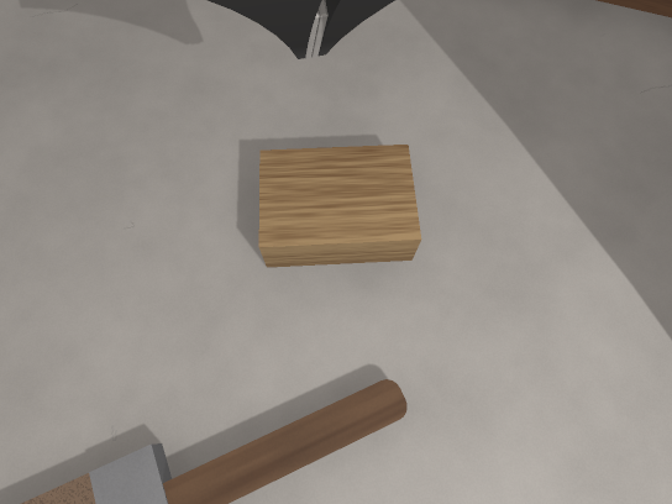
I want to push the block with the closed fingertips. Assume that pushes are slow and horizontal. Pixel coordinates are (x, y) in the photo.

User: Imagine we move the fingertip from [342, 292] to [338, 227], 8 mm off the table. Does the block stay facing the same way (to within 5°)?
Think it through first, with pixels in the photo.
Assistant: In the photo, it goes mostly up.
The center of mass is at [337, 206]. Projected to the push's height, it's at [337, 211].
The push's line passes through the center of mass.
Pushing up, through the center of mass, slides it with almost no turn.
Answer: Yes.
